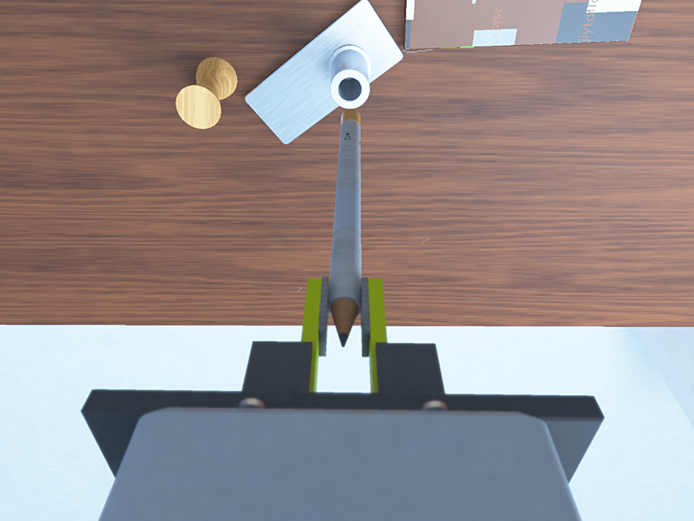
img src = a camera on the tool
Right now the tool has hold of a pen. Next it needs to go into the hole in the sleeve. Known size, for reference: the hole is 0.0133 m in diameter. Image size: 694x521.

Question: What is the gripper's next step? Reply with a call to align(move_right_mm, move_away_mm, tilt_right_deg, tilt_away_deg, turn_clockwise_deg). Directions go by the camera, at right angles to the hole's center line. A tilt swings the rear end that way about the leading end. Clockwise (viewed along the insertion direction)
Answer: align(-0.4, 3.8, 1, 0, 0)
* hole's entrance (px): (349,89)
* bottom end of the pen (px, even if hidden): (350,117)
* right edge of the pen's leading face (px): (358,116)
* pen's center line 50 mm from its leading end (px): (349,166)
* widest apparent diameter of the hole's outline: 24 px
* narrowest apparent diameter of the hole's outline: 23 px
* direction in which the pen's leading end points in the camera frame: [0.02, -0.63, 0.78]
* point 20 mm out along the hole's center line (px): (349,103)
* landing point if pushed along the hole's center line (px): (350,82)
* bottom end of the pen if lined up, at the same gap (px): (350,124)
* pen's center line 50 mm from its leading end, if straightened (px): (351,166)
